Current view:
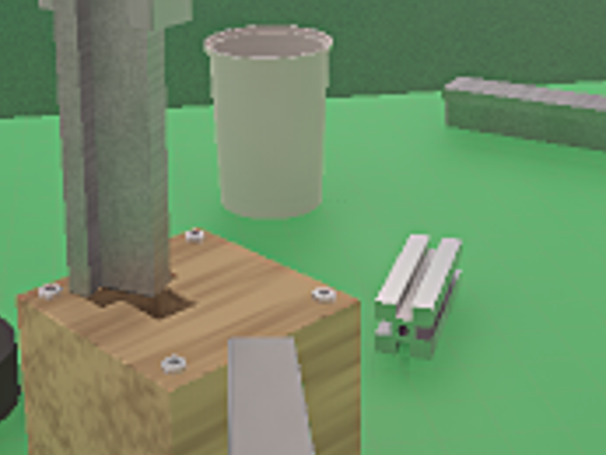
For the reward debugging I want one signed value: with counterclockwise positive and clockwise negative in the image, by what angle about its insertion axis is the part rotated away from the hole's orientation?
25°
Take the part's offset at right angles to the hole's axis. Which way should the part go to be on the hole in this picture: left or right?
right
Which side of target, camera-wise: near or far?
Far.
